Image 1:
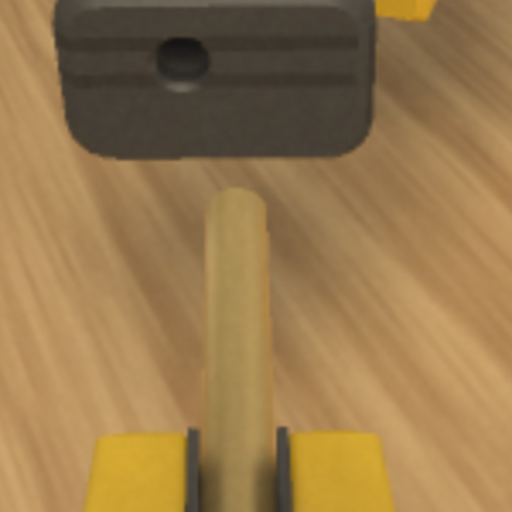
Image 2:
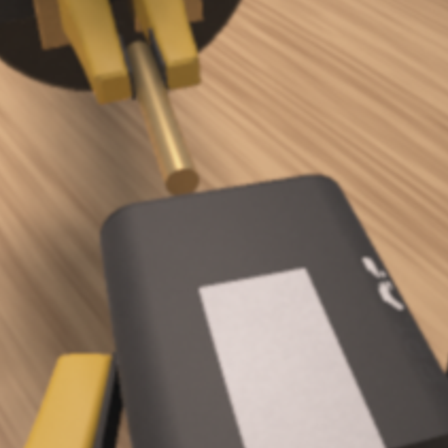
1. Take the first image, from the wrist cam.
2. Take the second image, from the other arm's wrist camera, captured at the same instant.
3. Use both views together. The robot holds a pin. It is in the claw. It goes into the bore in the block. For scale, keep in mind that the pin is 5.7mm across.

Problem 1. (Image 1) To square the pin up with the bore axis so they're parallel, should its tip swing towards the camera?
Yes

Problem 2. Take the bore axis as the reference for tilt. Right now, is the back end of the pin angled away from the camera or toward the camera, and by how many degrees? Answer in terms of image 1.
Toward the camera, 3 degrees

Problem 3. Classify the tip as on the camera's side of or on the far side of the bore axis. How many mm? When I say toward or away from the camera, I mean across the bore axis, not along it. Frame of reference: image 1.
Far side, 3.2 mm

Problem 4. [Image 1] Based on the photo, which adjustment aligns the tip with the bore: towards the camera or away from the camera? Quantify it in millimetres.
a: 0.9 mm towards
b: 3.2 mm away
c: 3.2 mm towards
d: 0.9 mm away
c

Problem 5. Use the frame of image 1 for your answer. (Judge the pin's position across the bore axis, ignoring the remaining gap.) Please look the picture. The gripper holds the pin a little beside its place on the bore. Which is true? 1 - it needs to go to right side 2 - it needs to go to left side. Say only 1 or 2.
2

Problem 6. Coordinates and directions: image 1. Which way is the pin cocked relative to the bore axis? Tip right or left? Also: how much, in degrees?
Left, 2°
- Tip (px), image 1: (235, 212)
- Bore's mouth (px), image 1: (181, 64)
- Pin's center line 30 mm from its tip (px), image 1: (238, 458)
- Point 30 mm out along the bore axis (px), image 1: (156, 263)
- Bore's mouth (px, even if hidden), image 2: (246, 228)
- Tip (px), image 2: (182, 182)
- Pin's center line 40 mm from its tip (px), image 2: (142, 65)
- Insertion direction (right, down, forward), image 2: [0.27, 0.59, -0.76]
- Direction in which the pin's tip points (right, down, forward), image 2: [0.31, 0.62, -0.72]
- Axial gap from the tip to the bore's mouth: 18.9 mm
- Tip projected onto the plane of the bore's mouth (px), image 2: (204, 257)
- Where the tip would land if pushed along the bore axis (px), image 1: (242, 94)

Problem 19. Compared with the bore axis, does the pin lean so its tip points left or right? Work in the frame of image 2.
Right

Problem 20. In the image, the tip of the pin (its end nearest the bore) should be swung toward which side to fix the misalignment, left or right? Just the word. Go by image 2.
left
